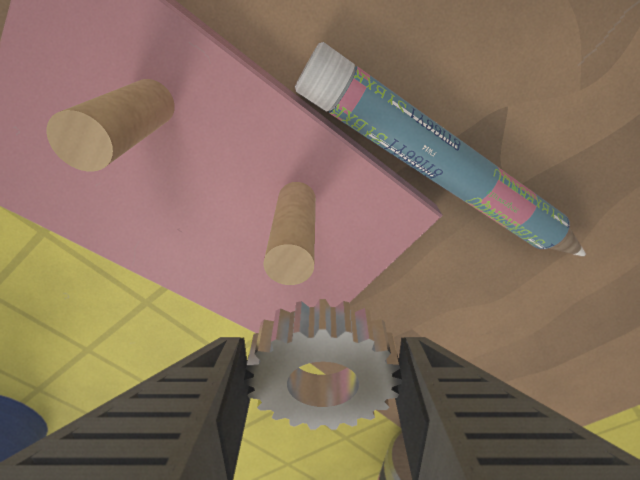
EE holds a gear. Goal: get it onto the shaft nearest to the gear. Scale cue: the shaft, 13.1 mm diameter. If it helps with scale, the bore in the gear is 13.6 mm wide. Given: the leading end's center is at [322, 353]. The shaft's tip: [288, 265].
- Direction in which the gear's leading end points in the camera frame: [0.00, -0.53, 0.85]
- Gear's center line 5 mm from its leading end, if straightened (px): [323, 374]
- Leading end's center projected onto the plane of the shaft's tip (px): [322, 277]
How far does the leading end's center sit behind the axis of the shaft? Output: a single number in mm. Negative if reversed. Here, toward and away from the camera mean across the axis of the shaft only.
3.3
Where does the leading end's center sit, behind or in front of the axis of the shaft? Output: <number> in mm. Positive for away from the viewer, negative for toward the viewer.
3.3
